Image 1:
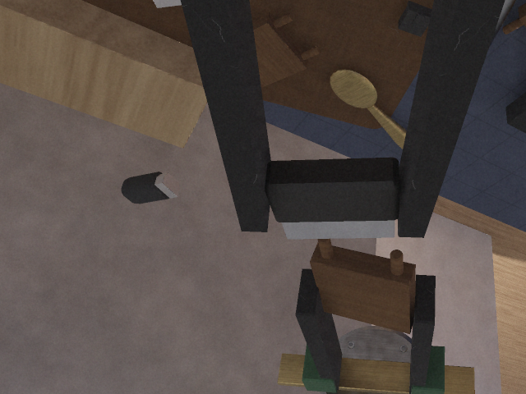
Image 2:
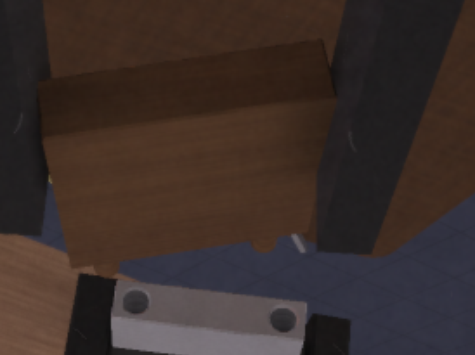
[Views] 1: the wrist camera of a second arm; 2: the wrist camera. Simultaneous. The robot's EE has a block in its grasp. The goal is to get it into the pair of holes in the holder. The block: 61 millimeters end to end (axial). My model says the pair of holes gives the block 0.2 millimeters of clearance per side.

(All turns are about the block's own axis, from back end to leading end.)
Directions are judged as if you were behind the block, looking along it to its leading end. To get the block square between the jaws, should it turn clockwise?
yes
